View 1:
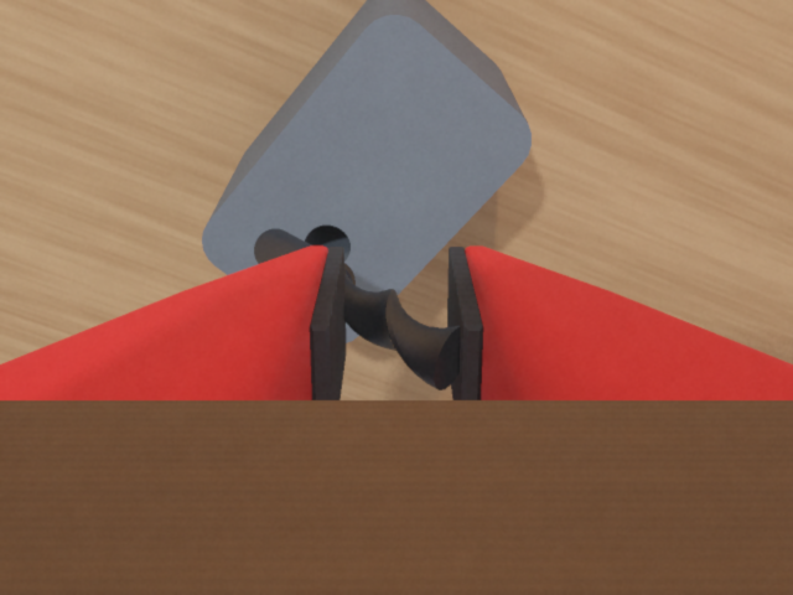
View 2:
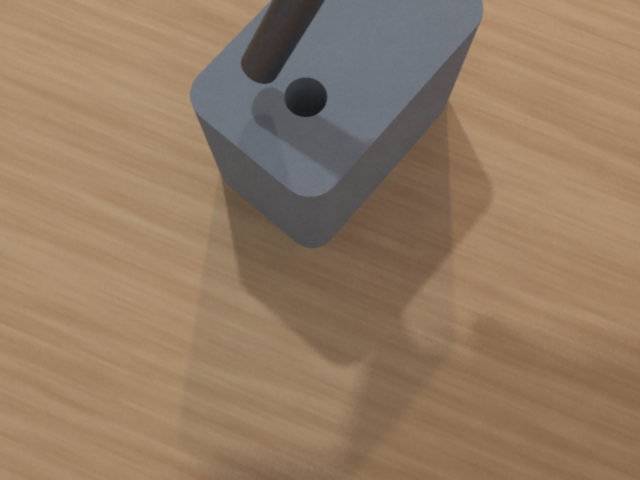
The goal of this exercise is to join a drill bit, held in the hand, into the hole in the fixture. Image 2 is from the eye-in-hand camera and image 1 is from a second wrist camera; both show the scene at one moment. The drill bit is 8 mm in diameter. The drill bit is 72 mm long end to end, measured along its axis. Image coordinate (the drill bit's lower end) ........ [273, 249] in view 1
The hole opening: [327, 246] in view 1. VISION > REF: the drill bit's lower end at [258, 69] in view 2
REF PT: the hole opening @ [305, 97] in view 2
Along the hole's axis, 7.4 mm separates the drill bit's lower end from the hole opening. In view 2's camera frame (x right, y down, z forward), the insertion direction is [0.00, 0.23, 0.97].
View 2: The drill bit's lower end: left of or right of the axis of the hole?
Left
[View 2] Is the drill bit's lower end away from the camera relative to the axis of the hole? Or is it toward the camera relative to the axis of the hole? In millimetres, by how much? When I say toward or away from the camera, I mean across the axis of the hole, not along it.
Away, 3.7 mm
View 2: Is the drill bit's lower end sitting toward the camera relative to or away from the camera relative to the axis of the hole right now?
Away
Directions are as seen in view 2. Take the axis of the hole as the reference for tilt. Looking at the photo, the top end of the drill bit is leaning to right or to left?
right
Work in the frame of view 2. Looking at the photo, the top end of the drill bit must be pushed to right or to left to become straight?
left
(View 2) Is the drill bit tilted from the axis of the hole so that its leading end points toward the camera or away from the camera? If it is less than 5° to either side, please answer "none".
Toward
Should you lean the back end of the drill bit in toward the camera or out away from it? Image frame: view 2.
toward
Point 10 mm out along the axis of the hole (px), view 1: [323, 267]
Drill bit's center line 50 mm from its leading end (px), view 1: [378, 313]
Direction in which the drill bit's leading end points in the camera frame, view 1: [-0.41, -0.23, 0.88]
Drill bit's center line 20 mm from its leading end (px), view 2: [296, 4]
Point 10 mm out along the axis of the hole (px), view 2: [304, 75]
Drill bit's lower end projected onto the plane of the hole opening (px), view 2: [261, 85]
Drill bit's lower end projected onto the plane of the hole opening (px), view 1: [278, 234]
